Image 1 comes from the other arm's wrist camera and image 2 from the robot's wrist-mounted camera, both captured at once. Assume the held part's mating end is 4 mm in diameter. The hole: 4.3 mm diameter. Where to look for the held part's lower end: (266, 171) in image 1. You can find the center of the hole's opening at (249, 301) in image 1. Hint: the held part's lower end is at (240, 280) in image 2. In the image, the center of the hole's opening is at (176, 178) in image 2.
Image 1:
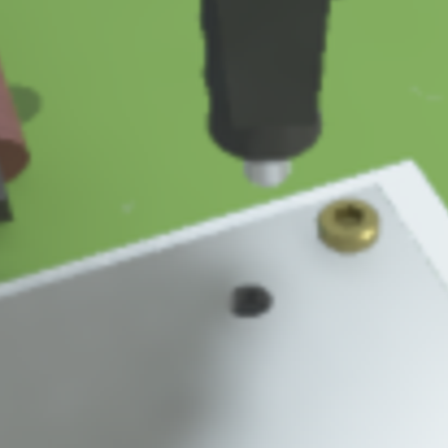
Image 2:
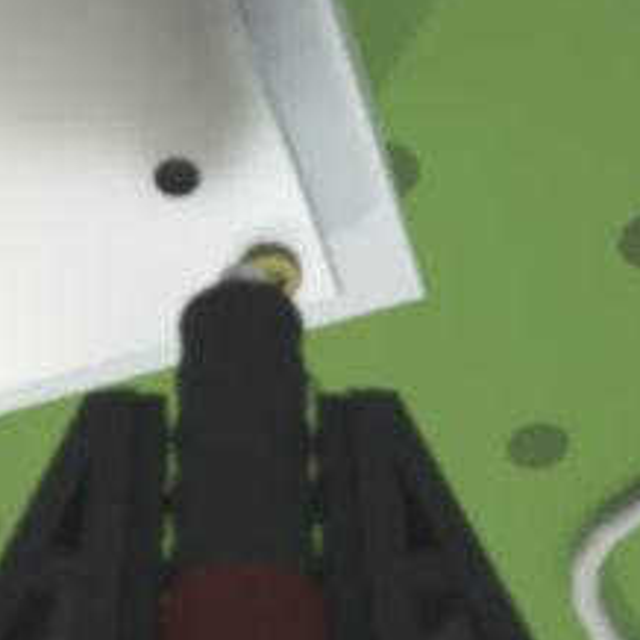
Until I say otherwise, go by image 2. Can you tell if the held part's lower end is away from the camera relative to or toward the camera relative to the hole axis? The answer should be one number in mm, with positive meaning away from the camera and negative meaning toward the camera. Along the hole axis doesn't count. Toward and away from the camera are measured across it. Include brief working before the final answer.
Image 2: tip at (240, 280), hole at (176, 178)
Image 1: tip at (266, 171), hole at (249, 301)
Let g be the gap along the axis, d the offset away from image 2's camera, and s the offset to the right in image 2
s ≈ 5.1 mm
In image 2 it looks 8.0 mm out along the axis: 0.55 g + 0.84 d - 0.04 s = 8.0
In image 1 it looks 11.2 mm out along the axis: 0.69 g - 0.02 d + 0.72 s = 11.2
Solving: g = 11.0 mm, d = 2.6 mm
Answer: 2.6

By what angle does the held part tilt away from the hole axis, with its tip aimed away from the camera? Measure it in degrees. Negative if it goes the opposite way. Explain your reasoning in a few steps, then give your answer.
Tip at (240, 280)
30 mm back along its center line: (244, 610)
If it were straight, that would be at (258, 596)
The difference has a component of 14.5 px away from the camera
At about 11.49 px/mm, that's 14.5 / 11.49 = 1.3 mm
Its rear end leans asin(1.3 / 30) = 2° that way, so its tip points toward the camera
Answer: -2

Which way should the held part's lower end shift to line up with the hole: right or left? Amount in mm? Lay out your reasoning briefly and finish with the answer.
Tip at (240, 280), hole at (176, 178)
Gap along the axis ≈ 11.0 mm
Pushed straight in, it lands at (235, 202)
Its miss has a component of 58.5 px right
Scale that way ≈ 11.48 px/mm
Offset = 58.5 / 11.48 = 5.1 mm
Answer: left, 5.1 mm
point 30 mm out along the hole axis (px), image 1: (219, 31)
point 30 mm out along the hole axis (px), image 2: (172, 430)
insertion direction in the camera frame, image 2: [-0.03, -0.47, 0.88]
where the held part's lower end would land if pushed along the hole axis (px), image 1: (274, 259)

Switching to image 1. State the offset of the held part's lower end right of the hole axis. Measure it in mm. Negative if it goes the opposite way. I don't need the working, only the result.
2.7
